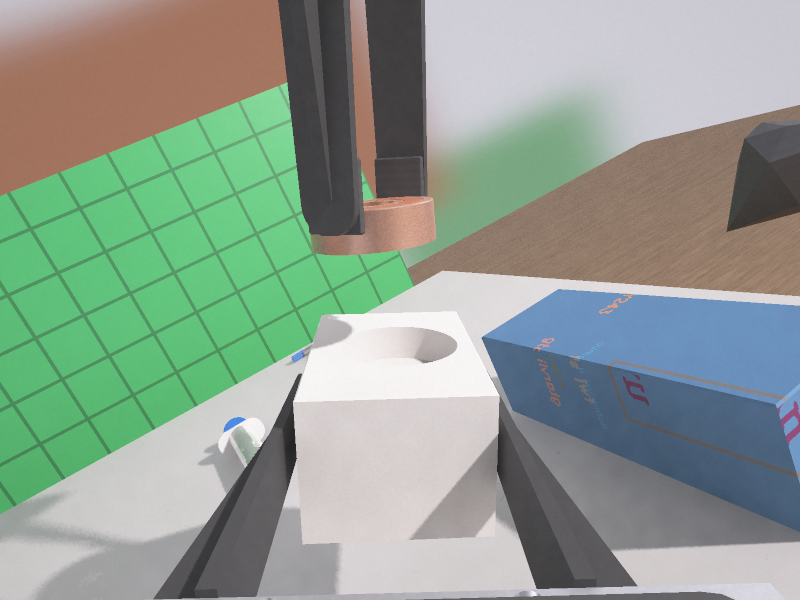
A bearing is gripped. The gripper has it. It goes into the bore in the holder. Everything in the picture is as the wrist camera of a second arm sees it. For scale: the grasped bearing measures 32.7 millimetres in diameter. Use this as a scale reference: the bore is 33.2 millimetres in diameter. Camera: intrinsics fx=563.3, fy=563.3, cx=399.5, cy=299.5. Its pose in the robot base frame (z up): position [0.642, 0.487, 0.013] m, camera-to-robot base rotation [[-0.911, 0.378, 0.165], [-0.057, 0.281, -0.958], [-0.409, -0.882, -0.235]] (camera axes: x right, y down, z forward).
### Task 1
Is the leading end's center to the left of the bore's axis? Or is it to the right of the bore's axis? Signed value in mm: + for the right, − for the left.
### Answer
-5.8

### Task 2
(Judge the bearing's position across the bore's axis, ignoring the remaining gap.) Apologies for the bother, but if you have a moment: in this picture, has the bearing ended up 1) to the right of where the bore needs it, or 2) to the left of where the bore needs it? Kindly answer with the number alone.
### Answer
2

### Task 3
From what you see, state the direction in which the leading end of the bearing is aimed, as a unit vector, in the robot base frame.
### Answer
[0.32, 0.02, -0.95]

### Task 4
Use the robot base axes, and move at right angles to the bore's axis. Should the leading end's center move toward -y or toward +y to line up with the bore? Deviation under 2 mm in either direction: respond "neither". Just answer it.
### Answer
-y

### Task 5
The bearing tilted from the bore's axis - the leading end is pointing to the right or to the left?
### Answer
right

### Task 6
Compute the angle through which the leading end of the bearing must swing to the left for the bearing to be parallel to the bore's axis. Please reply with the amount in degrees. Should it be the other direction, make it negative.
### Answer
4.8

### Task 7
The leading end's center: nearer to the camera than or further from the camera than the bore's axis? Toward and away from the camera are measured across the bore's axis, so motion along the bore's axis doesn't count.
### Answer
nearer

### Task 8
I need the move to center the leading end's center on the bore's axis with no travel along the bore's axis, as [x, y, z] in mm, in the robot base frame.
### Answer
[-5.1, -2.7, -2.3]
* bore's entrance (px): (398, 344)
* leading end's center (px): (374, 243)
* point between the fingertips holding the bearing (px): (372, 225)
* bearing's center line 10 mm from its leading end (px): (370, 204)
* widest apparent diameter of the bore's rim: 119 px
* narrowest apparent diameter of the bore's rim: 39 px
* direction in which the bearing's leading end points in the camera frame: [0.10, 0.96, 0.25]
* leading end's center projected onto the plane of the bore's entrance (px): (377, 347)
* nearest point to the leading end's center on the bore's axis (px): (396, 241)
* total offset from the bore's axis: 6.2 mm
